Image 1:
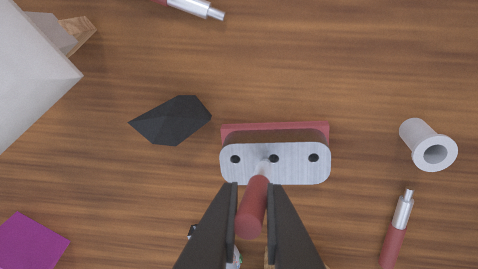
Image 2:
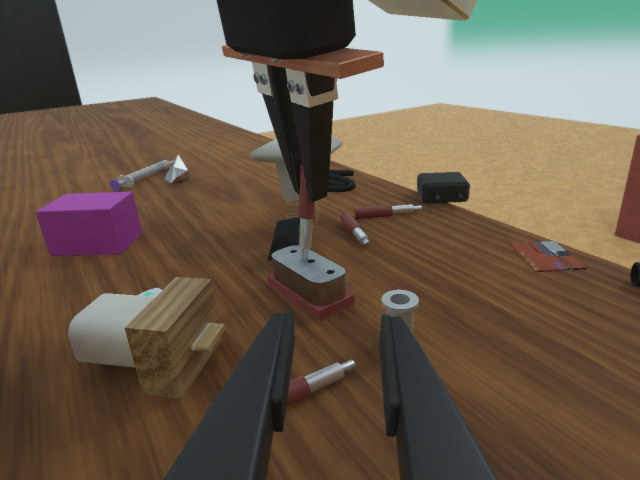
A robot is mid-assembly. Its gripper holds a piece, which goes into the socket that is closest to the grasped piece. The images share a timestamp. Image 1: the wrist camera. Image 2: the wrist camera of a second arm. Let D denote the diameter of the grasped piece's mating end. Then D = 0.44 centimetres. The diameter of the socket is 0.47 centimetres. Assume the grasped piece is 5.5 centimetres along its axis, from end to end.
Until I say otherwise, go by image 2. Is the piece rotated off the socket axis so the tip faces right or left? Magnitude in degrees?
6 degrees left
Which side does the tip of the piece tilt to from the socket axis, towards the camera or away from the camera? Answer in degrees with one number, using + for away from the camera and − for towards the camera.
-9
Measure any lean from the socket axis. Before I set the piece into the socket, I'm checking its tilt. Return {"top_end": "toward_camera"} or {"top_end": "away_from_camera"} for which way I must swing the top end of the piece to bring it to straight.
{"top_end": "toward_camera"}
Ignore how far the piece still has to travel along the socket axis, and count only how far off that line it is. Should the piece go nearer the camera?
Yes
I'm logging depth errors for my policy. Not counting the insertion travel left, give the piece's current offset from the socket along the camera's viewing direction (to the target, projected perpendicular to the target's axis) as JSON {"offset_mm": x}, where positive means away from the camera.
{"offset_mm": 2.2}
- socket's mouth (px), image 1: (273, 158)
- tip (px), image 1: (265, 162)
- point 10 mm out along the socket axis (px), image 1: (273, 170)
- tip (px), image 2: (304, 258)
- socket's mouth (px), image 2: (310, 260)
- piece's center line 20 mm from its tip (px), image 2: (306, 225)
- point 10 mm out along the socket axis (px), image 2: (309, 245)
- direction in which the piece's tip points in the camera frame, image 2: [-0.05, 0.96, 0.27]
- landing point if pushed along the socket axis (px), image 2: (304, 259)
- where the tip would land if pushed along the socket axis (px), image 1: (265, 162)
